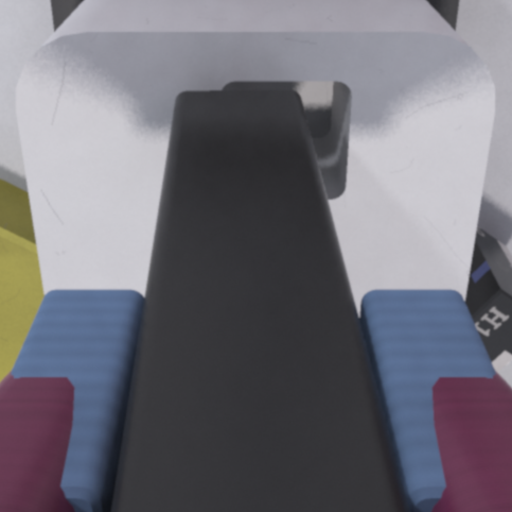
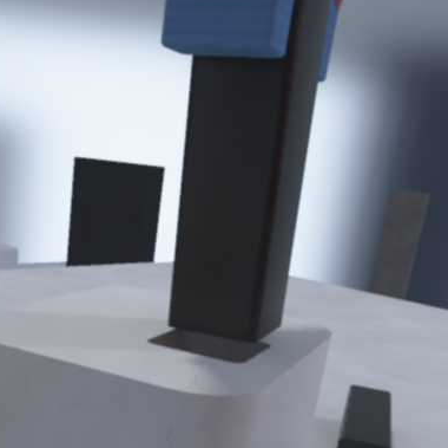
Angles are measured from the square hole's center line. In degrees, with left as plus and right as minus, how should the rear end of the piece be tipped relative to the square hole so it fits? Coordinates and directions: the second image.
-2°
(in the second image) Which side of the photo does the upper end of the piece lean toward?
The left.
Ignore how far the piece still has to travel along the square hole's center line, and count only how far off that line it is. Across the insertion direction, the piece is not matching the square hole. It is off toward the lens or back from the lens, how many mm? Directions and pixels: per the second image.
Back from the lens, 7 mm.
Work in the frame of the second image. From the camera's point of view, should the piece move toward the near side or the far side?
Toward the near side.
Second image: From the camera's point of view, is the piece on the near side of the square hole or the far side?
The far side.
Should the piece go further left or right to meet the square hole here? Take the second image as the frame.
left
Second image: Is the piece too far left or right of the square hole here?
right
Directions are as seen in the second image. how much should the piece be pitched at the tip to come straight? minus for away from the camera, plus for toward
+2°
